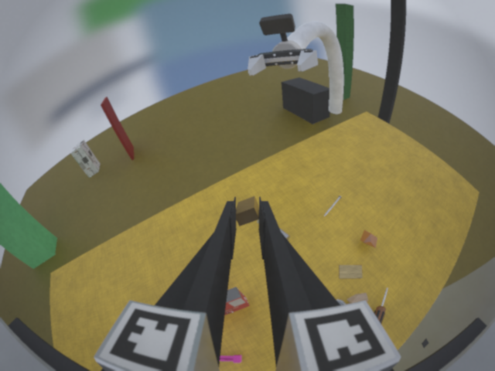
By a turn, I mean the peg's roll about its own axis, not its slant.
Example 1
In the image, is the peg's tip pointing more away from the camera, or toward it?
away

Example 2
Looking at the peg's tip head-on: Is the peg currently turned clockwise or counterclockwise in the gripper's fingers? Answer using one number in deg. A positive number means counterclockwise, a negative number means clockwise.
-23

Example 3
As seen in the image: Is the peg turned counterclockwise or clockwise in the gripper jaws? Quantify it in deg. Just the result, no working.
counterclockwise, 23 degrees
